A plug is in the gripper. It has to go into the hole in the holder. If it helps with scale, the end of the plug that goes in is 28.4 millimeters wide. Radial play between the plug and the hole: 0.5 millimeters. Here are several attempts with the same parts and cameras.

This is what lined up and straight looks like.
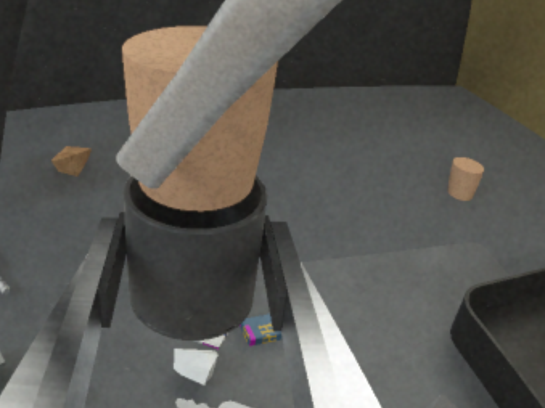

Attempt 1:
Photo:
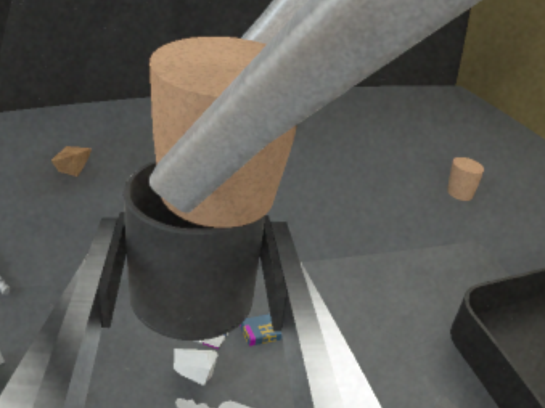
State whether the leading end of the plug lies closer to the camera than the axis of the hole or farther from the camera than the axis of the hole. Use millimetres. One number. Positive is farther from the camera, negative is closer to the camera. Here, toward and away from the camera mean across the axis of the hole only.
-1
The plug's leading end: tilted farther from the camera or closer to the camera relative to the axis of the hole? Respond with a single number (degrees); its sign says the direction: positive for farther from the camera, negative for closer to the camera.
3
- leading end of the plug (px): (217, 190)
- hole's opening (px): (195, 189)
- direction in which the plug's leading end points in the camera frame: [-0.04, 0.77, 0.63]
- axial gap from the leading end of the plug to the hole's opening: 1 mm

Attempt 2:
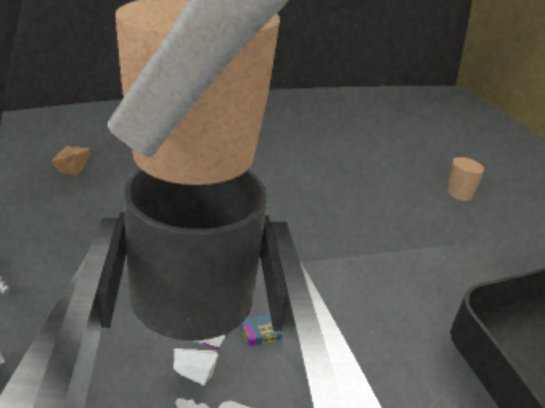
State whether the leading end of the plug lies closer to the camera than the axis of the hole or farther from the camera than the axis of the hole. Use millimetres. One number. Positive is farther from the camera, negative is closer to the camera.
-2
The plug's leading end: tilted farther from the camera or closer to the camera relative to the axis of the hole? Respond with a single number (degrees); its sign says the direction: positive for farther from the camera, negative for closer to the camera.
0
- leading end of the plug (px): (193, 152)
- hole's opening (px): (195, 189)
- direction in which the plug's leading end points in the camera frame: [-0.02, 0.81, 0.59]
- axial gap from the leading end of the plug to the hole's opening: 10 mm

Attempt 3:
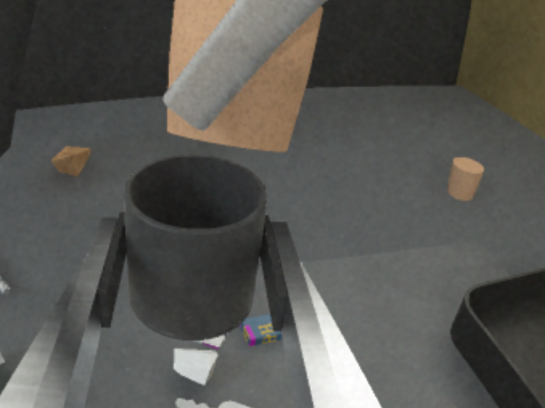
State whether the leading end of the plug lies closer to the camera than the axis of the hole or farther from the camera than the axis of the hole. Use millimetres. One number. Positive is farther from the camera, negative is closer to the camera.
-1
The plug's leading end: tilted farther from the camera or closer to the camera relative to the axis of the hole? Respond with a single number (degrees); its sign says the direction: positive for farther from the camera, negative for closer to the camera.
-23
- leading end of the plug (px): (226, 139)
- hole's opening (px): (195, 189)
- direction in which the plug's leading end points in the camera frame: [-0.15, 0.96, 0.24]
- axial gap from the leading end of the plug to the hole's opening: 13 mm

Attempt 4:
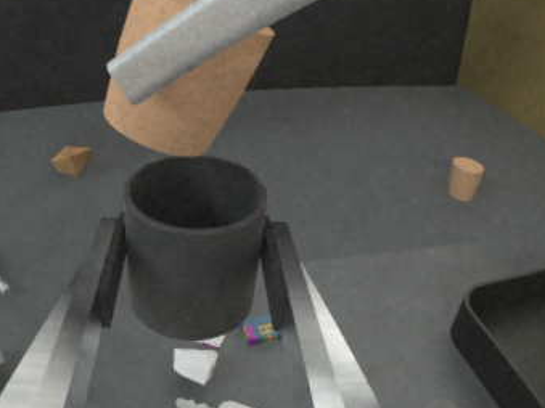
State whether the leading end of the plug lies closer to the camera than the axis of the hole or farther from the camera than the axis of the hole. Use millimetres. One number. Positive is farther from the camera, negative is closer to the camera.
9
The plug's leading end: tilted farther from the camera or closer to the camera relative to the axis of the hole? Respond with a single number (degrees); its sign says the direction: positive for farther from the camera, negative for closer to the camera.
-4
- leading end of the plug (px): (156, 126)
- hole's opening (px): (195, 189)
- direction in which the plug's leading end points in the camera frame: [-0.37, 0.79, 0.49]
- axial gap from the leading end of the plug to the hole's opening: 11 mm

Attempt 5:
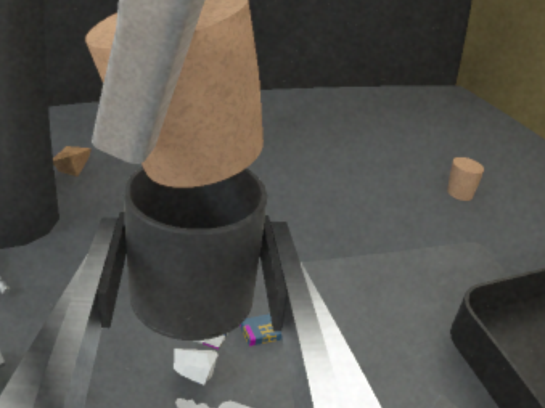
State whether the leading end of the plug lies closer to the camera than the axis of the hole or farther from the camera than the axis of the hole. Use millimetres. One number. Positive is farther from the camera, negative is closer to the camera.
-3
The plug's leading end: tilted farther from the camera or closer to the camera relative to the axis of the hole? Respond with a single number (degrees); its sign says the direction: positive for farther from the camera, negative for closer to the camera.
2
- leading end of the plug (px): (202, 150)
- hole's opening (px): (195, 189)
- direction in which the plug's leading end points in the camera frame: [0.25, 0.77, 0.59]
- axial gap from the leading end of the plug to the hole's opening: 11 mm

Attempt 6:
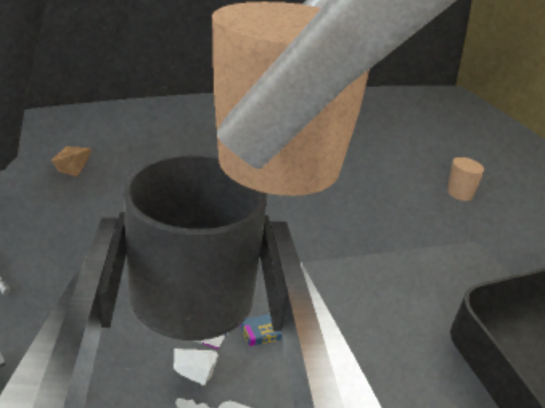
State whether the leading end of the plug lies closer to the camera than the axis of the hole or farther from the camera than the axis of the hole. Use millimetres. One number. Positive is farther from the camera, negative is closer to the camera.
-3
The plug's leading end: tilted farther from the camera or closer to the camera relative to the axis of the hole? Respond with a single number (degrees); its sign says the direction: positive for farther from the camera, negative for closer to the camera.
0
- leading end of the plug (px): (279, 161)
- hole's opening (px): (195, 189)
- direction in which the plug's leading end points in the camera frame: [-0.01, 0.81, 0.59]
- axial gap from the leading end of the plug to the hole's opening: 10 mm

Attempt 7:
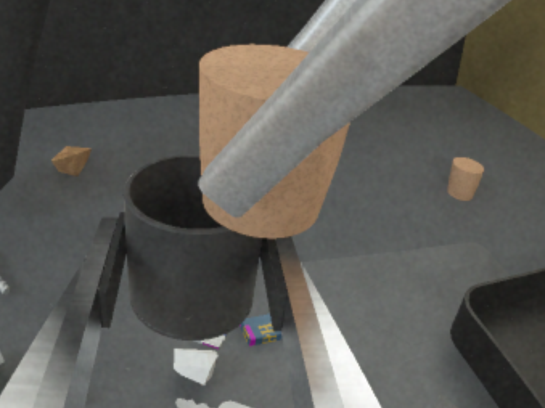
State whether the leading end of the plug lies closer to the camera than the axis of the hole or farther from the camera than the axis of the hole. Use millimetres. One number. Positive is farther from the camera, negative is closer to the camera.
-4
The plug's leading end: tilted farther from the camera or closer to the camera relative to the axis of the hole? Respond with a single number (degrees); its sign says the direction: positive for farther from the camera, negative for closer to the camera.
0
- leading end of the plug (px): (261, 201)
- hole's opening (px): (195, 189)
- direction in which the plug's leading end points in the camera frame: [-0.04, 0.80, 0.60]
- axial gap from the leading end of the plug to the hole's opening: 1 mm
